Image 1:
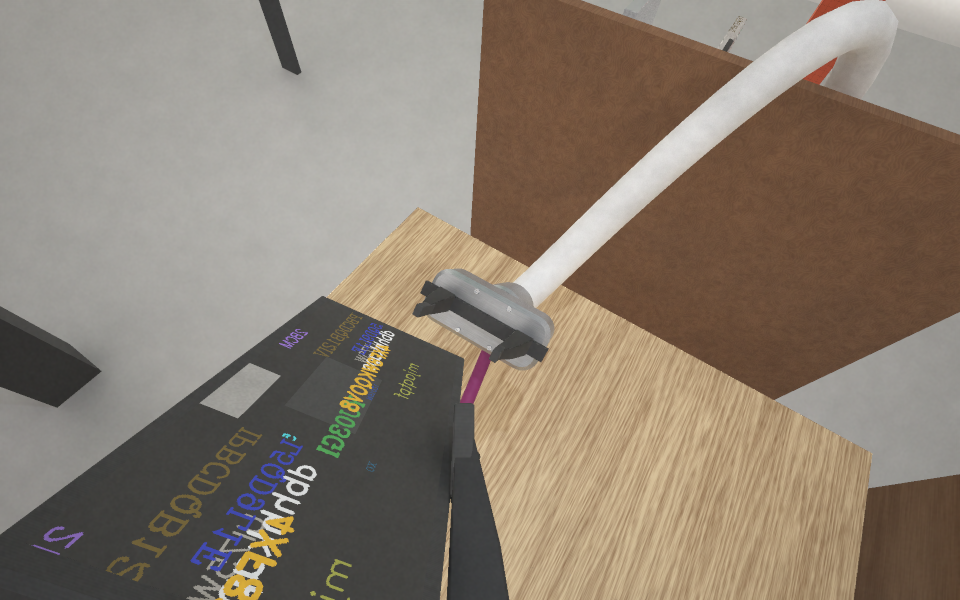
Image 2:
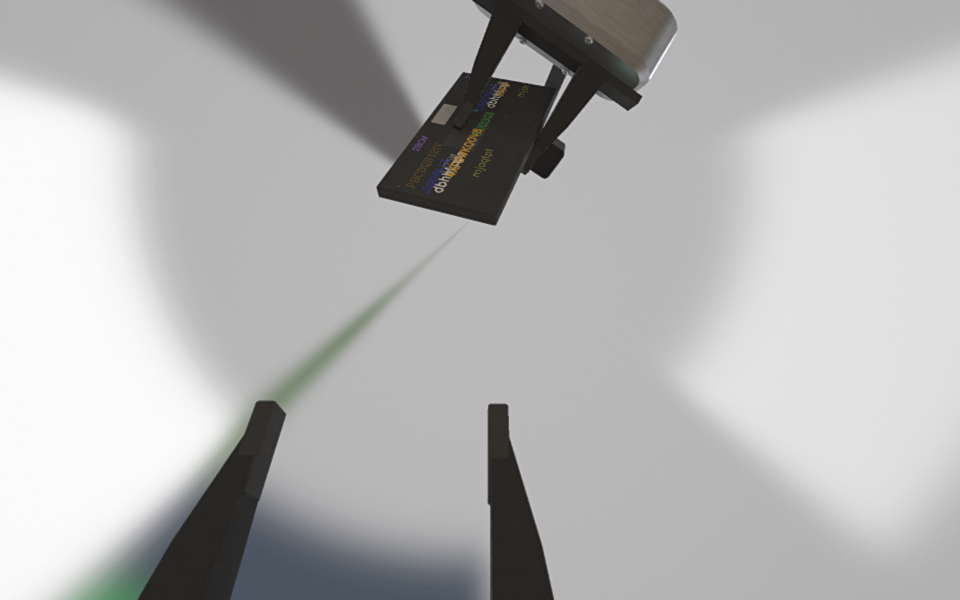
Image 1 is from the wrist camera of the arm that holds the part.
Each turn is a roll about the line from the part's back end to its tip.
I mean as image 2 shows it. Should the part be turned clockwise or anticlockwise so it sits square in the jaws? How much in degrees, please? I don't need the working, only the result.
Clockwise, 25°
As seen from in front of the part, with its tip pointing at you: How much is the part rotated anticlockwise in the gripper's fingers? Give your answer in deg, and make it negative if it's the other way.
25
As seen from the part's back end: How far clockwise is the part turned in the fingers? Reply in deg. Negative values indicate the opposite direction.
25
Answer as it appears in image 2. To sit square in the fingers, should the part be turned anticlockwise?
No
